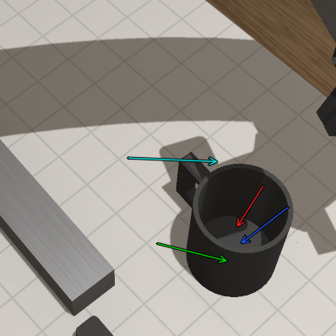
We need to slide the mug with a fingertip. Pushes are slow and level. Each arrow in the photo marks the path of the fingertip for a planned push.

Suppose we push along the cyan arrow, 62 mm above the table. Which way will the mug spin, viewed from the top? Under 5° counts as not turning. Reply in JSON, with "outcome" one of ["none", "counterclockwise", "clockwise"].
{"outcome": "clockwise"}
